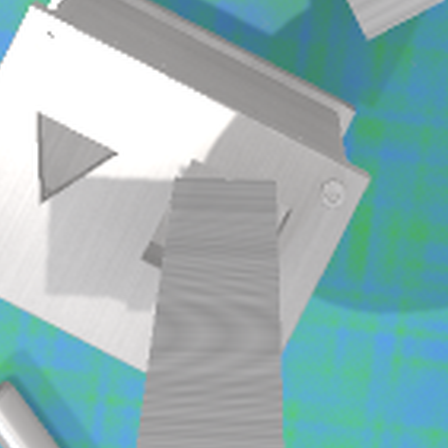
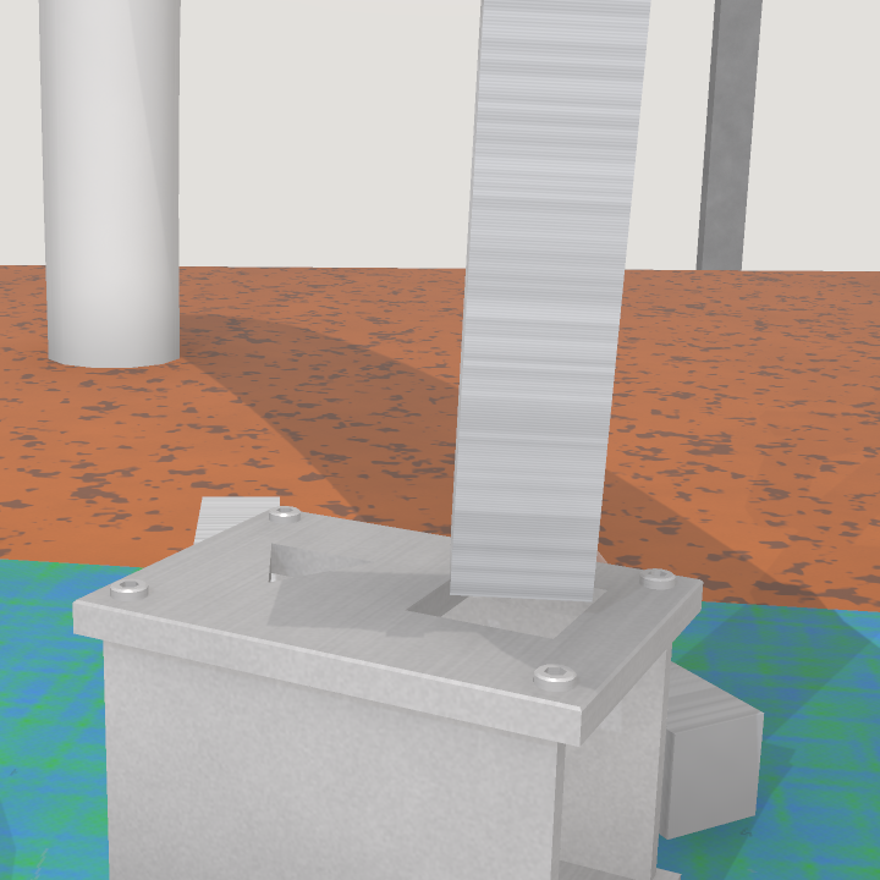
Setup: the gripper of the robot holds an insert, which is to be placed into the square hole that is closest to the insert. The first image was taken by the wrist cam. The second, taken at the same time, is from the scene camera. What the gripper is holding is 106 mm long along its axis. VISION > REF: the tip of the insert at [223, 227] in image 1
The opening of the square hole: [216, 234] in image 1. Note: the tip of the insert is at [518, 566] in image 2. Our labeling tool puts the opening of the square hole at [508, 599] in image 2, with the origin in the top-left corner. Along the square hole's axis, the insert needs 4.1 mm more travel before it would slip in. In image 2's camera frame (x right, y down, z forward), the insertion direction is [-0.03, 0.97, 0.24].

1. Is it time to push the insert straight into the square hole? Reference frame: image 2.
No. Tilt the insert's rear end 8° to the far side, pivoting on its tip. Roll it 25° clockwise, as seen from its rear end. Shift the insert 1.2 mm left and 3.0 mm to the near side. Then slide it straight in.
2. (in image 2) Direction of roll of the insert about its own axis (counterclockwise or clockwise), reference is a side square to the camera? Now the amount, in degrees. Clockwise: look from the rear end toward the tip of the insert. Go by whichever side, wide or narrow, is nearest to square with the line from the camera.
Counterclockwise, 4°
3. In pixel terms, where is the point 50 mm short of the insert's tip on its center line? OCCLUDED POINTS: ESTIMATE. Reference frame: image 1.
[214, 391]
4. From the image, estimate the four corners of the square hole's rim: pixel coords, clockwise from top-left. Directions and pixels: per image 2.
[405, 610], [469, 565], [607, 590], [553, 639]
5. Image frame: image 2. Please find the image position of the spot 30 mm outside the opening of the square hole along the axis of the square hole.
[517, 392]
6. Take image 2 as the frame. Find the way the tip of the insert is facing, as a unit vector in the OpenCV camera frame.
[-0.05, 0.93, 0.38]
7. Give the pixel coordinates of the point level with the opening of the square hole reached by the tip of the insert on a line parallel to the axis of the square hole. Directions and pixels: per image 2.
[517, 593]
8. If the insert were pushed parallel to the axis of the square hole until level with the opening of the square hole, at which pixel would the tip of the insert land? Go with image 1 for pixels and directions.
[224, 219]
